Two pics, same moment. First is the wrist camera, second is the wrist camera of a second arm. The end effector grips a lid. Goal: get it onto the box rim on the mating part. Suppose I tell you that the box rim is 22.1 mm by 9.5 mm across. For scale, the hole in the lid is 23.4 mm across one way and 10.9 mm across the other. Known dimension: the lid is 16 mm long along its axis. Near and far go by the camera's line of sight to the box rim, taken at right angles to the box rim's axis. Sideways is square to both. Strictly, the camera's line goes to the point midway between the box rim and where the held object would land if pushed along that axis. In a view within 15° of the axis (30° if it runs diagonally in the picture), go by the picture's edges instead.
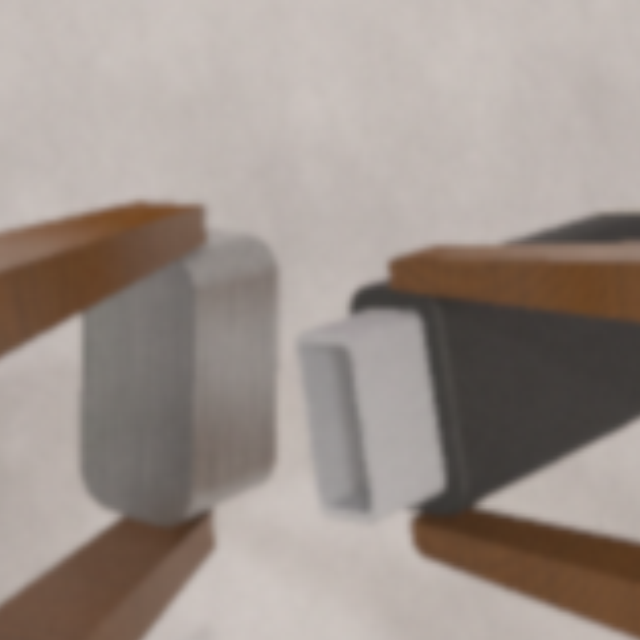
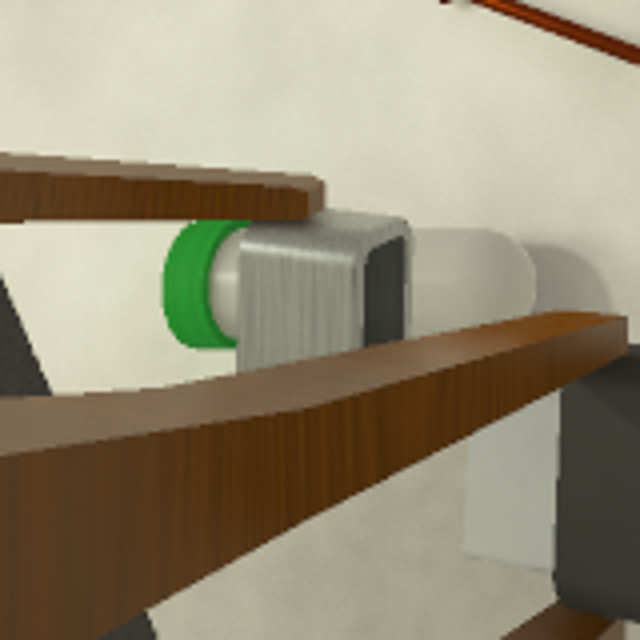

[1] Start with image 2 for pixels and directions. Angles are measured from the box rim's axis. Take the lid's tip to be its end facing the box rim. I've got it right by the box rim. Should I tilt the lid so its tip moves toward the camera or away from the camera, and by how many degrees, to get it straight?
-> Tip toward the camera, 10°
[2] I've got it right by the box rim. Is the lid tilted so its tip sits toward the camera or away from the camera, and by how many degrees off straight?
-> Tip away from the camera, 10°
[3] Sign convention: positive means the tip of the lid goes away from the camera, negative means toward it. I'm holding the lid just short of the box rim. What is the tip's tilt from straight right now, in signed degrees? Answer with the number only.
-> 10
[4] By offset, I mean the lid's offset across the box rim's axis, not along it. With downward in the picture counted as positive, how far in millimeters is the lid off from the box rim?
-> -12.1 mm
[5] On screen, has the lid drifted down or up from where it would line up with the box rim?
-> Up
